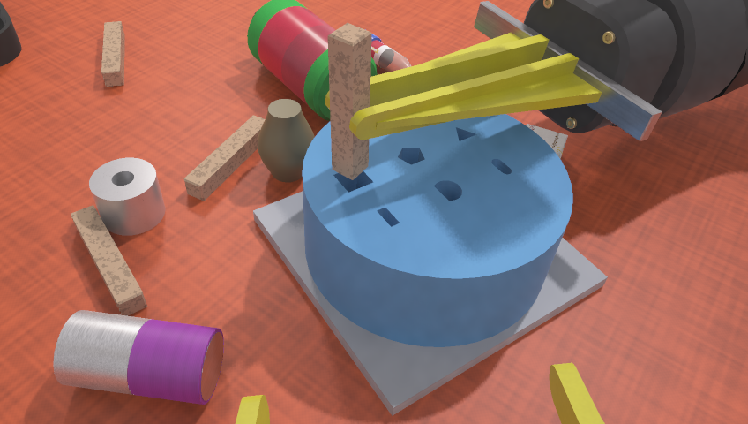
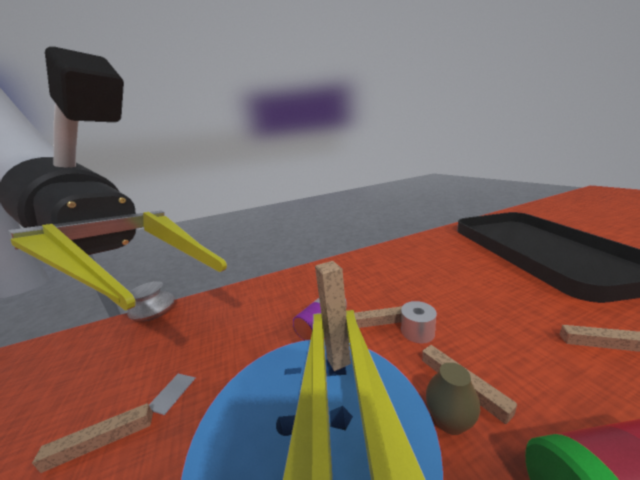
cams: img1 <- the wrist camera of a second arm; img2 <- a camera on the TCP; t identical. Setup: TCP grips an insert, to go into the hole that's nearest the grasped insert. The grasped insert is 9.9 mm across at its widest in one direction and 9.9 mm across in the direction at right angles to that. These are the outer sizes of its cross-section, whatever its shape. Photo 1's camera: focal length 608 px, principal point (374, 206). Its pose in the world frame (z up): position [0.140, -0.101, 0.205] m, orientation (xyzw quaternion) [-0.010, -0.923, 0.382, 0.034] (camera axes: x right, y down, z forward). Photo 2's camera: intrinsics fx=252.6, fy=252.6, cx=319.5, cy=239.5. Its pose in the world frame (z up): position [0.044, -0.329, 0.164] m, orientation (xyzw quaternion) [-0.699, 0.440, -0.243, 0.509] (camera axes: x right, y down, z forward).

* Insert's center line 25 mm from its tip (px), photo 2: (334, 324)
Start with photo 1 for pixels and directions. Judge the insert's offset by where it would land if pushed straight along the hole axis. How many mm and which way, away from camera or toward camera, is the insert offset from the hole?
1.7 mm away from the camera.
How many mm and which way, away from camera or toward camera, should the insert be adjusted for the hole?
1.7 mm toward the camera.
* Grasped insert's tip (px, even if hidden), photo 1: (350, 169)
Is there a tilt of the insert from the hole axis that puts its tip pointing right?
Yes
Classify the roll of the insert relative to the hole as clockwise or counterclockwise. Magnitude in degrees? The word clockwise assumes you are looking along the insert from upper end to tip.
21° counterclockwise
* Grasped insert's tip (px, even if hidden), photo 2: (338, 361)
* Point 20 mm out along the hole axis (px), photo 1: (355, 137)
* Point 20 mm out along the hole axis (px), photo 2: (332, 338)
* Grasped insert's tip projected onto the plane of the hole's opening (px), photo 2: (339, 366)
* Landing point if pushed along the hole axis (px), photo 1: (350, 175)
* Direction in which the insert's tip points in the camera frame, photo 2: [0.11, 0.94, 0.33]
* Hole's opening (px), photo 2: (335, 366)
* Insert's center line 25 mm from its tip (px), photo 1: (350, 116)
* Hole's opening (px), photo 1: (353, 178)
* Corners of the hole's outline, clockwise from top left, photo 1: (333, 174), (357, 165), (373, 182), (348, 192)
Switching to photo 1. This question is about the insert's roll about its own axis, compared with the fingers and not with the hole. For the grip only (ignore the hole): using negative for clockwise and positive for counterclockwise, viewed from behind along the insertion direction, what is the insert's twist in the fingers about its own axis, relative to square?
21°
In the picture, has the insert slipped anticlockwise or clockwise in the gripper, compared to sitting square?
anticlockwise
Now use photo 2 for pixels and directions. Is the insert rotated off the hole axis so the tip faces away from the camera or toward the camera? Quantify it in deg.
2° toward
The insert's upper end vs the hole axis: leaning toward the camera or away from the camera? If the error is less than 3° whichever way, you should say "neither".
neither
